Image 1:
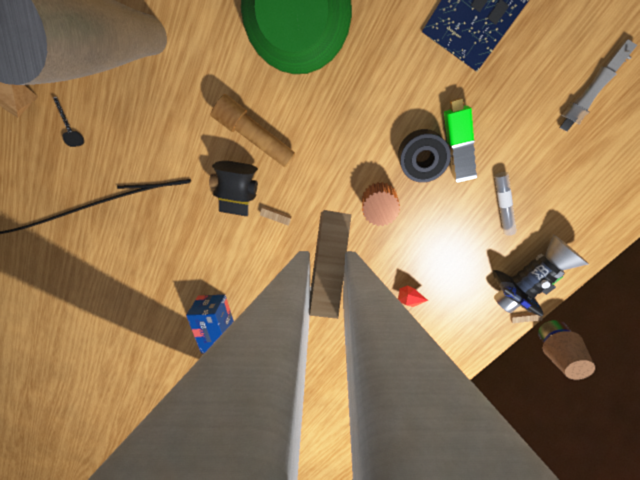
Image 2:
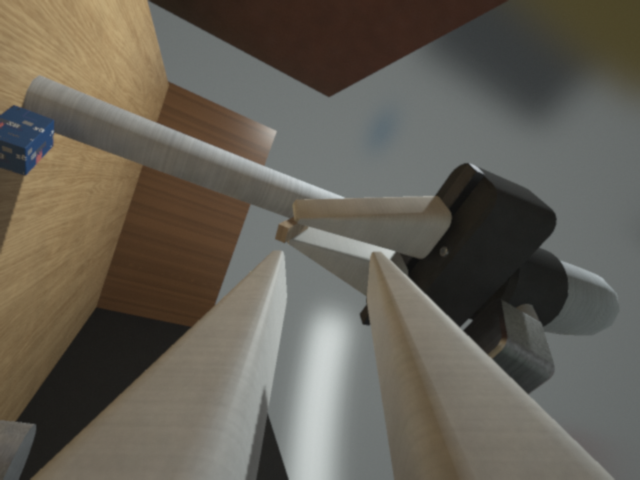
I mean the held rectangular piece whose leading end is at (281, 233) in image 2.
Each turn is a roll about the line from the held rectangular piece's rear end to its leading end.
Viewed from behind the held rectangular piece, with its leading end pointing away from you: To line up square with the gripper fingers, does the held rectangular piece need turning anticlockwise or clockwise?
anticlockwise
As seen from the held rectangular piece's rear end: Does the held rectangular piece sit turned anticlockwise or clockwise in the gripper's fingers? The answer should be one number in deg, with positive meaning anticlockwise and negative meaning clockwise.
-11
